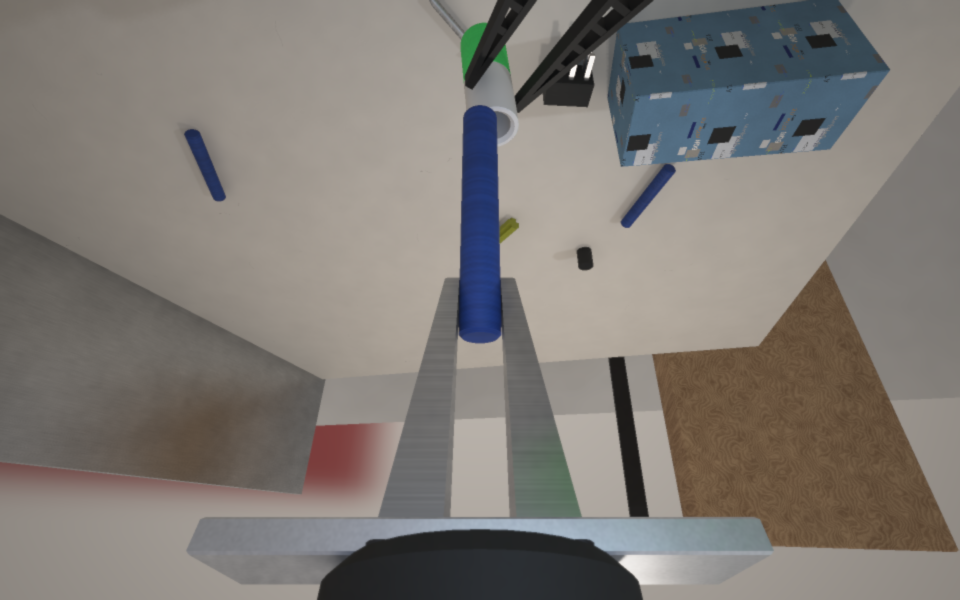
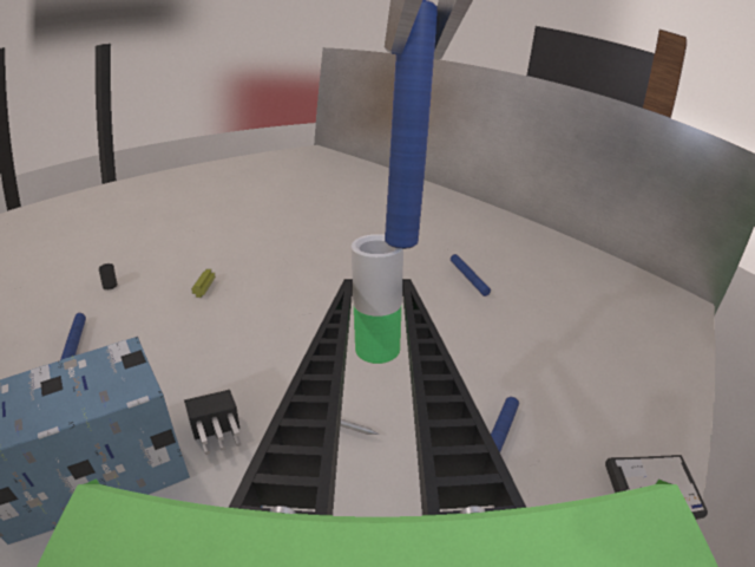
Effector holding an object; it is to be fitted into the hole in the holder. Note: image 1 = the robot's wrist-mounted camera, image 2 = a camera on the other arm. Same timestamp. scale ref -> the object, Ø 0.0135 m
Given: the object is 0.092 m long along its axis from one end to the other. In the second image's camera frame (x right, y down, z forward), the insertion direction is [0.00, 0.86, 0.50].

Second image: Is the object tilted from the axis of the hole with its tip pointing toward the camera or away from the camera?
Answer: Toward
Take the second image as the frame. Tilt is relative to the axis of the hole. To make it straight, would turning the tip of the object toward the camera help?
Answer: No
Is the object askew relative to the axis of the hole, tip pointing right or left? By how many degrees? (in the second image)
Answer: 3.1° left
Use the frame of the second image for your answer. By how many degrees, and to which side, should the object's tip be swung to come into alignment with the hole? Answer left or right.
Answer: 3.1 degrees, right
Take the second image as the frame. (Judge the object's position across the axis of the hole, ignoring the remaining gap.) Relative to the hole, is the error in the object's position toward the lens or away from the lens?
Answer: Toward the lens
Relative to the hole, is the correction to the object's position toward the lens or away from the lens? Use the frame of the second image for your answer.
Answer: Away from the lens
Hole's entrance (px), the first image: [493, 128]
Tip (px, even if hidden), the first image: [479, 117]
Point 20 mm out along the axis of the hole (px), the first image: [498, 165]
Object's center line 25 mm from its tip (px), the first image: [479, 166]
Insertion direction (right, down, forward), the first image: [-0.08, -0.90, 0.42]
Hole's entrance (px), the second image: [377, 244]
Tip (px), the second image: [401, 243]
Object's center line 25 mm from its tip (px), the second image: [406, 181]
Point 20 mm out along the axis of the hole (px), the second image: [377, 197]
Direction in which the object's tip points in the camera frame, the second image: [-0.05, 0.89, 0.45]
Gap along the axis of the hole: 0.21 cm
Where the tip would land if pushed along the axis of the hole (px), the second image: [401, 248]
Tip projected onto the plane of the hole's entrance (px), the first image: [479, 113]
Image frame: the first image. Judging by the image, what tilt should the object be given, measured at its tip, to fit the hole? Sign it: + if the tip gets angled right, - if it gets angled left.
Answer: -4.8°
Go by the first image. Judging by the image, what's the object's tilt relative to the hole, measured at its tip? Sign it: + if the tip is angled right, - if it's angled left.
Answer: 4.8°
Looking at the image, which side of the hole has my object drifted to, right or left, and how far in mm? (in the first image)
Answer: Left, 4.9 mm
